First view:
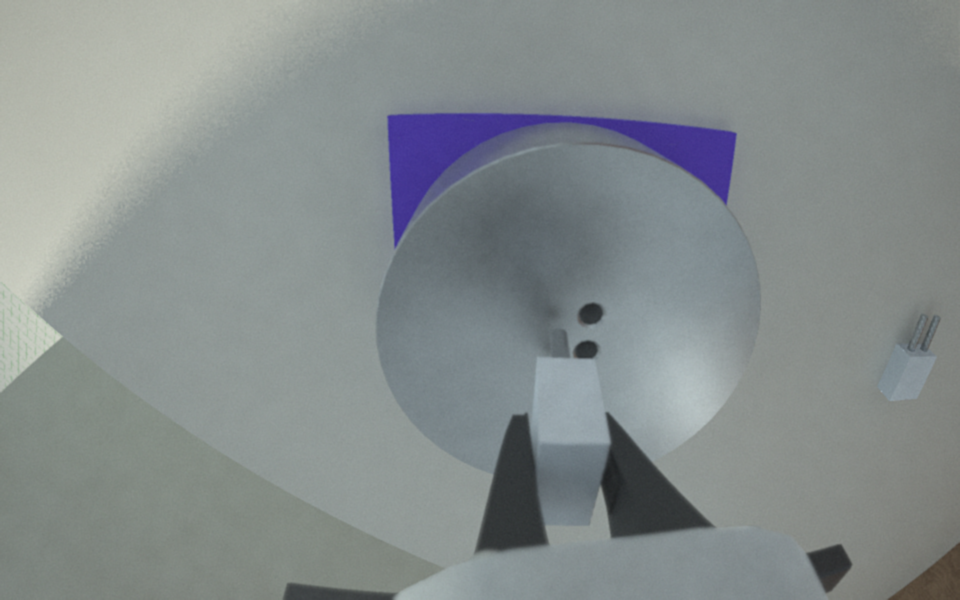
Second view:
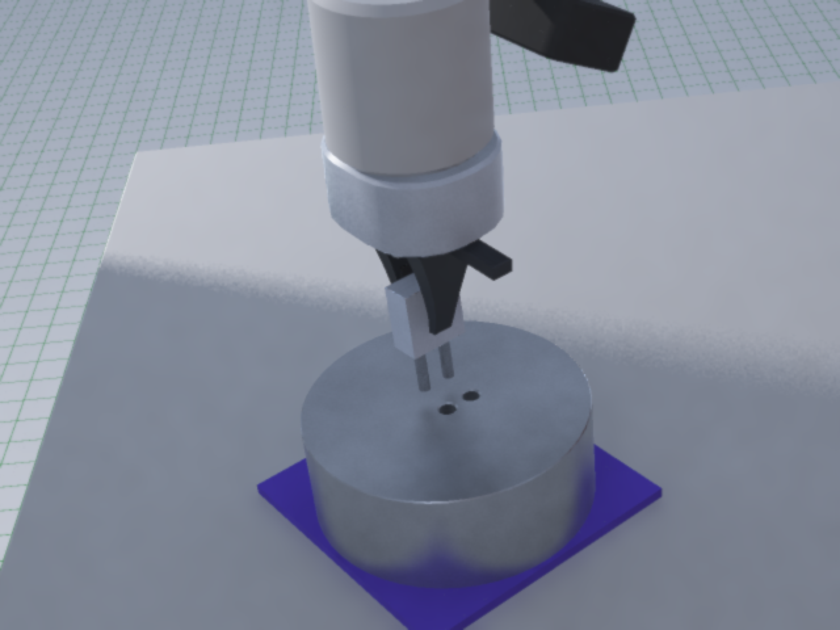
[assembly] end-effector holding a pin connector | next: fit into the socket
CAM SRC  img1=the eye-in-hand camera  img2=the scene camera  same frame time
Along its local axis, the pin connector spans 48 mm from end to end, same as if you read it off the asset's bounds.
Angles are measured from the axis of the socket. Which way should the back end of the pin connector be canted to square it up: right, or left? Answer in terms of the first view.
It should be canted right.
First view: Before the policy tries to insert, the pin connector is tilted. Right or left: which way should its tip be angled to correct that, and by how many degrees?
Left, 3 degrees
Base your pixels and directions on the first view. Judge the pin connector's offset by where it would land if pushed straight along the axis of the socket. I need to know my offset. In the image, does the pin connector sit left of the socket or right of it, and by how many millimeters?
Left of it, 10 mm
